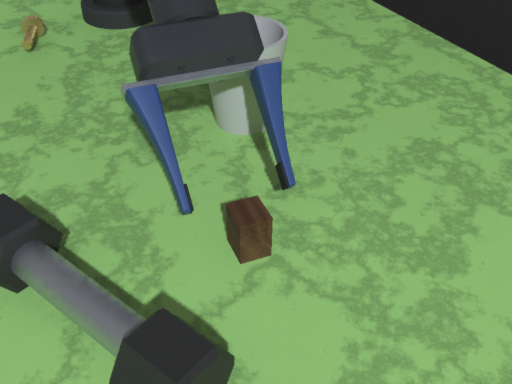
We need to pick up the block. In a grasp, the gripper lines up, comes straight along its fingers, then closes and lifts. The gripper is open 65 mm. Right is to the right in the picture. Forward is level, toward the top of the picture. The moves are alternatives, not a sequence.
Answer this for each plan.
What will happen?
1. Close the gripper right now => The fingers miss it, and close on air.
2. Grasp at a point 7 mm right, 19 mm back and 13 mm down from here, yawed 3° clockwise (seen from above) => It's held firmly, and lifts cleanly.
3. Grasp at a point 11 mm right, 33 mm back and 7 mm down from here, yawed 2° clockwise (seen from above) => It's held firmly, and lifts cleanly.
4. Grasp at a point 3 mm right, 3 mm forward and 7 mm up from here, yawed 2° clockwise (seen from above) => The fingers miss it, and close on air.
